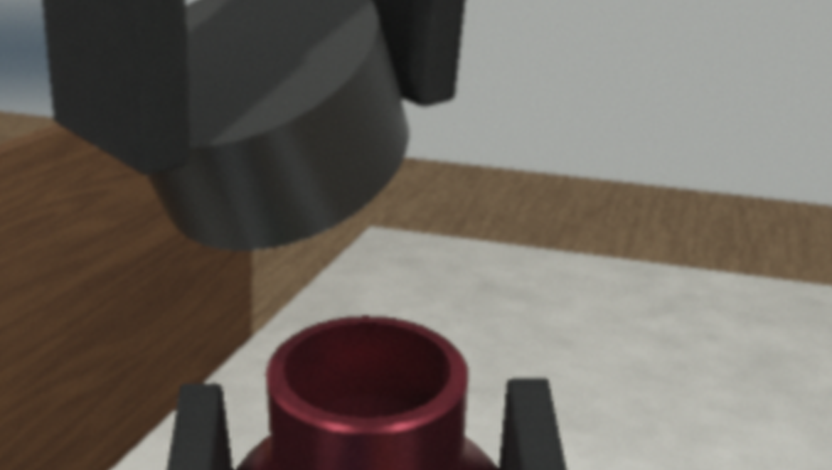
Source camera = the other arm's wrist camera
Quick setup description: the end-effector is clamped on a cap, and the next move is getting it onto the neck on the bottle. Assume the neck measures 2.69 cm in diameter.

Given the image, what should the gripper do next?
Tilt the cap's tail end 16° to the right and 13° away from the viewer, pivoting on its leading end. Move the cap 9.7 mm to the right and 4.8 mm toward the viewer. Then guide it straight on.
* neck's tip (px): [367, 367]
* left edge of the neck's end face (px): [269, 369]
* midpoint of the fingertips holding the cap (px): [266, 111]
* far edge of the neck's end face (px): [363, 315]
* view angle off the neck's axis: 55°
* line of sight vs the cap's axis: 55°
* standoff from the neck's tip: 27.0 mm
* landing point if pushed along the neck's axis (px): [293, 348]
